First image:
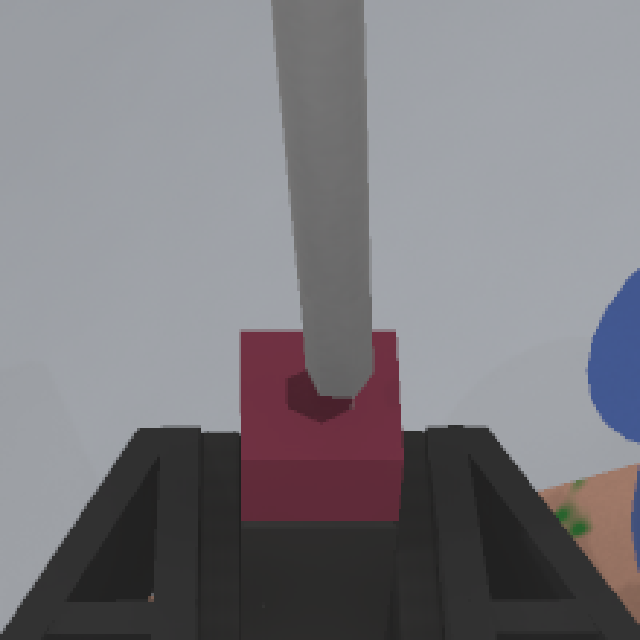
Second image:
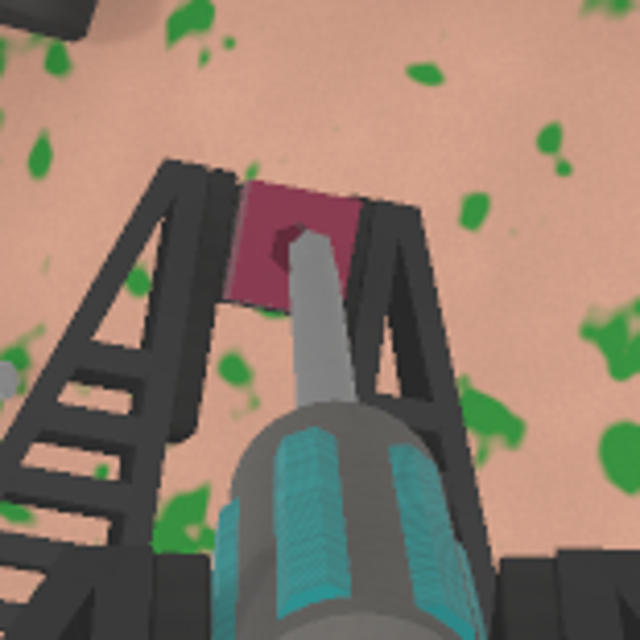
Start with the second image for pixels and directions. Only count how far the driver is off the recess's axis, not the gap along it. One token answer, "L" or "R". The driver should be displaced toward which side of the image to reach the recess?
L

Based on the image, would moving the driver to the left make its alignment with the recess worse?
No

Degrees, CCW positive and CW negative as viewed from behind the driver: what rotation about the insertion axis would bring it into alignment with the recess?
-23°

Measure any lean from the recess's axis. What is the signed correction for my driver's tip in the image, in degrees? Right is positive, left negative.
-6°

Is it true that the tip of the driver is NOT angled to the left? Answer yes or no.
yes

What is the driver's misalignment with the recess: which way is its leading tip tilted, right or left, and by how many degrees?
Right, 6 degrees

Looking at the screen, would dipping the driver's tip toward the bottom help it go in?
Yes
